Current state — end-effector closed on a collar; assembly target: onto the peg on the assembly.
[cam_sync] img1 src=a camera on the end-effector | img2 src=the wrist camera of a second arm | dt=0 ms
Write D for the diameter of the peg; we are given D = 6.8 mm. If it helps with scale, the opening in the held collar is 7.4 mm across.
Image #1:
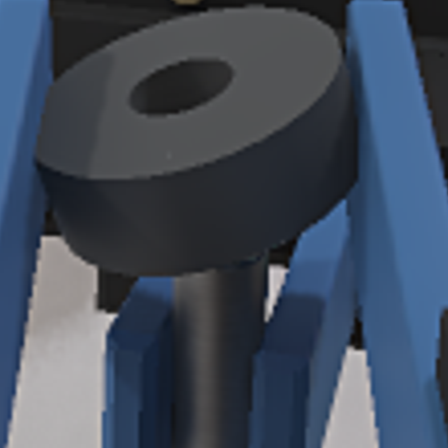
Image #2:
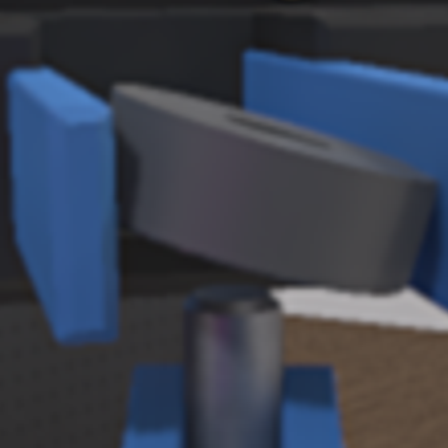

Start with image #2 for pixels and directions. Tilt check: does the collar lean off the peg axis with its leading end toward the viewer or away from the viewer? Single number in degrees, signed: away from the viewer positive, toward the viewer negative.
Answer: -2
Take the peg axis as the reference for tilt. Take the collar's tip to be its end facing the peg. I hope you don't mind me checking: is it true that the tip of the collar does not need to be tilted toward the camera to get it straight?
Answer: Yes
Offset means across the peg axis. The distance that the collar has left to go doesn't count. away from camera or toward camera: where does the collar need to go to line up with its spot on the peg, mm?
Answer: away from camera, 0.9 mm
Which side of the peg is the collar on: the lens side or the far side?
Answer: the lens side
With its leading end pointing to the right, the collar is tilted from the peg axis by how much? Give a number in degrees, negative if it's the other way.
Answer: -16
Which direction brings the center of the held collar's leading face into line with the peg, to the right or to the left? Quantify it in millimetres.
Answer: 0.9 mm left
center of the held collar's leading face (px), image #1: (211, 181)
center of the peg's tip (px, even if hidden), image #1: (221, 232)
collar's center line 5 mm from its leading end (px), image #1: (191, 120)
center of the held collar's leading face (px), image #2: (245, 244)
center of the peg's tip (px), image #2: (232, 293)
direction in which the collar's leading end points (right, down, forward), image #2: [-0.27, 0.94, 0.23]
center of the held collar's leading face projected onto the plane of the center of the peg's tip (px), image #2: (245, 295)
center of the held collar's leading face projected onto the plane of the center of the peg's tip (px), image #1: (211, 224)
